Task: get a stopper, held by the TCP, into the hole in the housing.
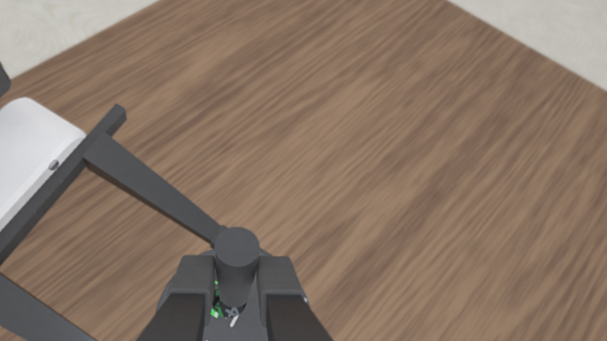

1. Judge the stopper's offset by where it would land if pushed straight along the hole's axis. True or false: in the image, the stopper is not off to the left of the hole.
True
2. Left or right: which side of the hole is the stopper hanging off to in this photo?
right
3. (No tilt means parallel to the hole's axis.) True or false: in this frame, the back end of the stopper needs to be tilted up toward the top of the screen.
False
